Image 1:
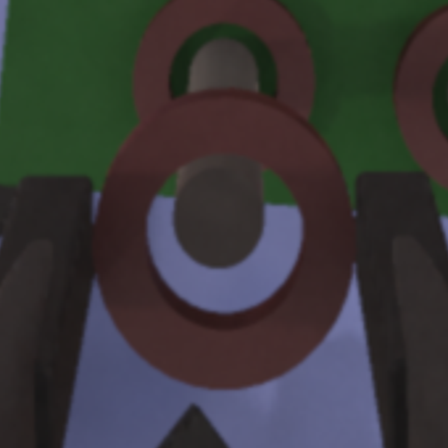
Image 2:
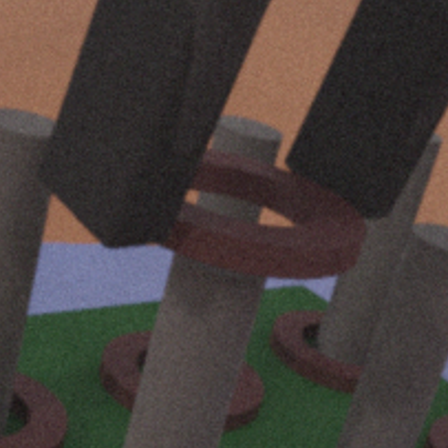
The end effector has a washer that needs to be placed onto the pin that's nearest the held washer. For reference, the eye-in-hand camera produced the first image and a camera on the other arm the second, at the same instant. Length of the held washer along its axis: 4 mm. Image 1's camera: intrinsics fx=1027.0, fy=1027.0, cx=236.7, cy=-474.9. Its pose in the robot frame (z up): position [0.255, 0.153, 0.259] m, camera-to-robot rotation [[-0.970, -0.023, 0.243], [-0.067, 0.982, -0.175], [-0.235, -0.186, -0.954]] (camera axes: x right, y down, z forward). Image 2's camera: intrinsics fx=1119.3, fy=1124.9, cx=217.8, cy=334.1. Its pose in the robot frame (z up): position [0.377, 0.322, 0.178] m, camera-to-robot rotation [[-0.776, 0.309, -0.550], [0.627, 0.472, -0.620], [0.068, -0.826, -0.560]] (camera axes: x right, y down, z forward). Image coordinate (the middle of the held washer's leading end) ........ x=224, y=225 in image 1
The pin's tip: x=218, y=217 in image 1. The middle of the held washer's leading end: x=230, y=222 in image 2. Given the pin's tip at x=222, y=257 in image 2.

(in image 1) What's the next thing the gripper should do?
It's lined up and straight, so push it straight on.
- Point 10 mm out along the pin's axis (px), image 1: x=217, y=254
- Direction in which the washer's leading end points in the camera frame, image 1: [0.00, 0.18, 0.98]
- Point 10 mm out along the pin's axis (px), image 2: x=241, y=188
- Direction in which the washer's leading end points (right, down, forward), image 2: [-0.24, 0.88, 0.41]
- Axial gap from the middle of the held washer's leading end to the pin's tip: 5 mm
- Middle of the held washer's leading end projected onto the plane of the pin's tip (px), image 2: x=221, y=253
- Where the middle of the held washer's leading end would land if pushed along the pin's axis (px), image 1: x=225, y=209
